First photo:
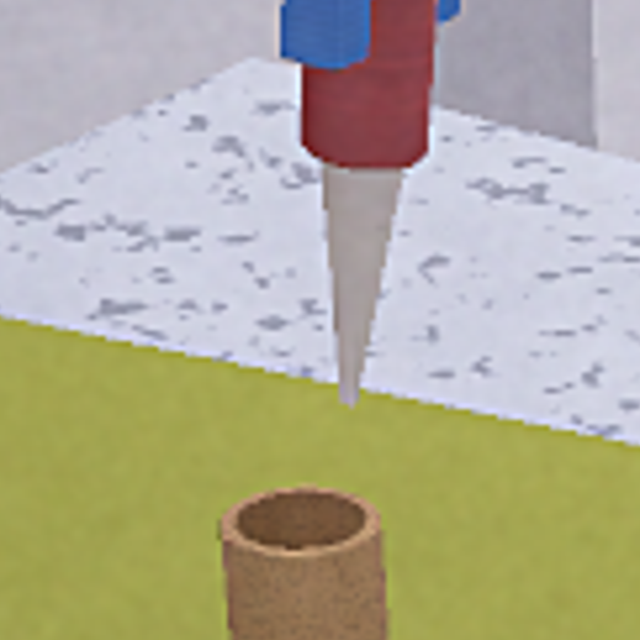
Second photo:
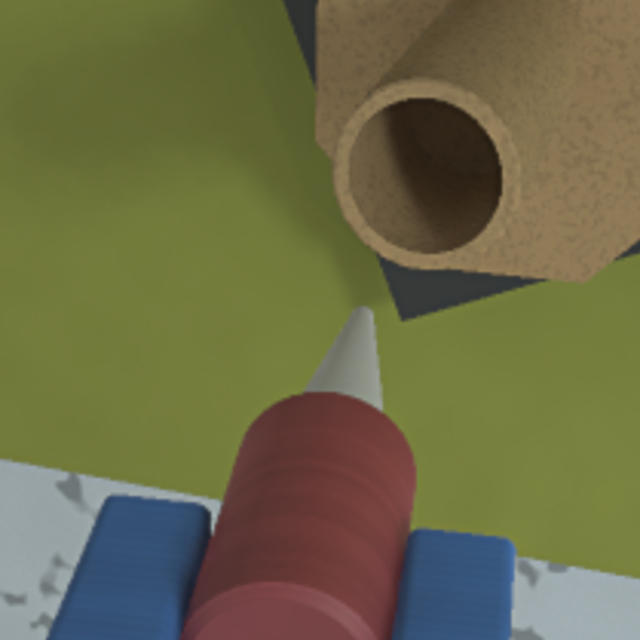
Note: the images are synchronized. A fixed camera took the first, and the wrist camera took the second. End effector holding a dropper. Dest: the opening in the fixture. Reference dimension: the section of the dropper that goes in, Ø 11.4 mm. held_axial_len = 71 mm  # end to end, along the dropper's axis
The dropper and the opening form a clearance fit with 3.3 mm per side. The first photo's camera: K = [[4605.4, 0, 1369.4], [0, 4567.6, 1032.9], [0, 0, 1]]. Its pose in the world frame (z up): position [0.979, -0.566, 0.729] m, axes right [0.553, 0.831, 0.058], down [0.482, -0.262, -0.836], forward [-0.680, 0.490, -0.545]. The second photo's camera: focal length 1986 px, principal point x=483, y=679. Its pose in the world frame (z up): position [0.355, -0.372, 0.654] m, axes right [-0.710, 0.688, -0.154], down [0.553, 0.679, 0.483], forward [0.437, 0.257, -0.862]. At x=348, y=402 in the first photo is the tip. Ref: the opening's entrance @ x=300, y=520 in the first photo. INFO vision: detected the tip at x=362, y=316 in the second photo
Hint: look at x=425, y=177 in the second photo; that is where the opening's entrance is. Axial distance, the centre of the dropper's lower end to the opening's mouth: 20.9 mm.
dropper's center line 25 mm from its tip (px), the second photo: x=339, y=419
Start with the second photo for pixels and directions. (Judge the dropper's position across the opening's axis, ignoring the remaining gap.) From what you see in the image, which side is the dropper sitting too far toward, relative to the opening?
The left
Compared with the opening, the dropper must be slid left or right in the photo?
Right
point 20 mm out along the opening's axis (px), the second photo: x=391, y=227
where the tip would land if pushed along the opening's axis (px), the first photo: x=358, y=539
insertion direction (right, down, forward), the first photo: [-0.06, 0.84, 0.55]
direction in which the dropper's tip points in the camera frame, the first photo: [-0.15, 0.88, 0.46]
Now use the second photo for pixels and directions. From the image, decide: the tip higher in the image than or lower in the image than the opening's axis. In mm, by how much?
9.6 mm lower
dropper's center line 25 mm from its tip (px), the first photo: x=358, y=227
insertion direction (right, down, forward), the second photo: [0.15, -0.48, 0.86]
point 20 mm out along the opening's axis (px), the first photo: x=290, y=389
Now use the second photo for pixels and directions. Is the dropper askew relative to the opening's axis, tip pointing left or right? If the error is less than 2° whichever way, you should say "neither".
left
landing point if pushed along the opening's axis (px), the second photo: x=399, y=257
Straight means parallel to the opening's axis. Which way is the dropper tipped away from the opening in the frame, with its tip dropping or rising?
rising
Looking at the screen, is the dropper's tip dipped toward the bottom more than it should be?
No
